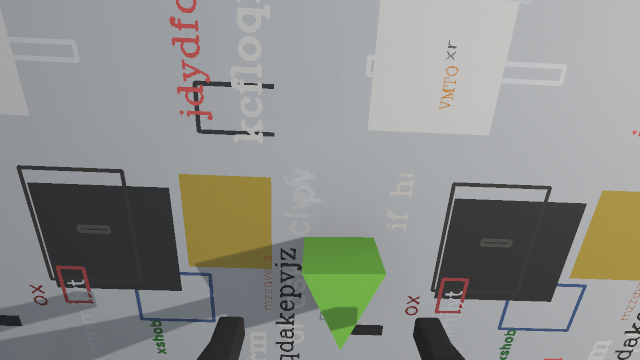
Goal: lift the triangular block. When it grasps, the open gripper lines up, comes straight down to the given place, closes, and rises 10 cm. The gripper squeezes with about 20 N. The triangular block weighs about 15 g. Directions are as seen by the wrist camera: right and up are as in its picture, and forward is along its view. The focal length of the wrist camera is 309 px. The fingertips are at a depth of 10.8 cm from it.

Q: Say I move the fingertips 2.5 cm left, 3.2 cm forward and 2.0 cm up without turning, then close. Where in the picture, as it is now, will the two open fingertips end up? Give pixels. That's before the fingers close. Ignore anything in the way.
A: (206, 247) and (337, 248)

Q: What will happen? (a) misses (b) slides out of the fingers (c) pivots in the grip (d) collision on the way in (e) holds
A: d

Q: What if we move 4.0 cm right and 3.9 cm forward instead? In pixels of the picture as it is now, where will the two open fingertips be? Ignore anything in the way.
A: (348, 286) and (471, 287)

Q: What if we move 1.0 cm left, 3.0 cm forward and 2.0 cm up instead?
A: (239, 248) and (370, 249)
